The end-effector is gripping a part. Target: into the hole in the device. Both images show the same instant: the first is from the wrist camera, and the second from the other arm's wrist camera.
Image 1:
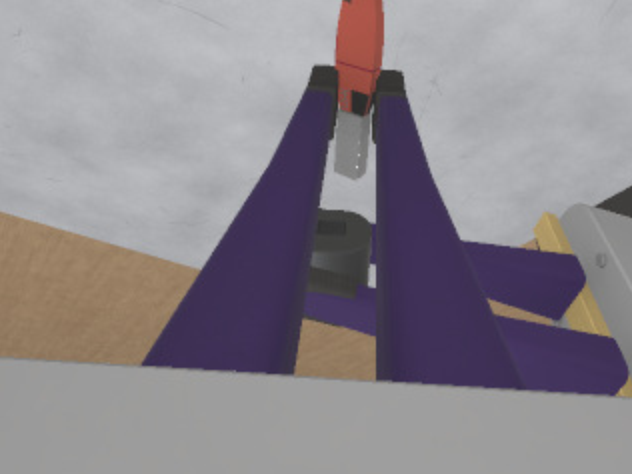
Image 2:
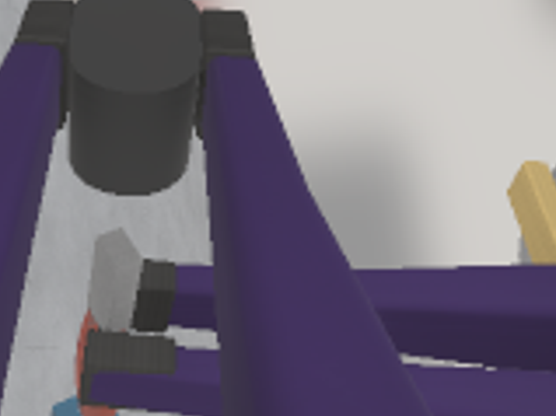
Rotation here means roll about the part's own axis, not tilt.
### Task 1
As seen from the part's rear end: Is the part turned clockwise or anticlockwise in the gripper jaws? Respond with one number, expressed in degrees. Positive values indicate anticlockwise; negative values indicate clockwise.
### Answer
-31

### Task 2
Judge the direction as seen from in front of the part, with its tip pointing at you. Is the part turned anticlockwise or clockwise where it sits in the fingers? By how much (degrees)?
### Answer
31 degrees anticlockwise

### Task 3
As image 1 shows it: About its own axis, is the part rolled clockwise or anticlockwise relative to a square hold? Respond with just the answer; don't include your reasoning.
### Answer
Clockwise
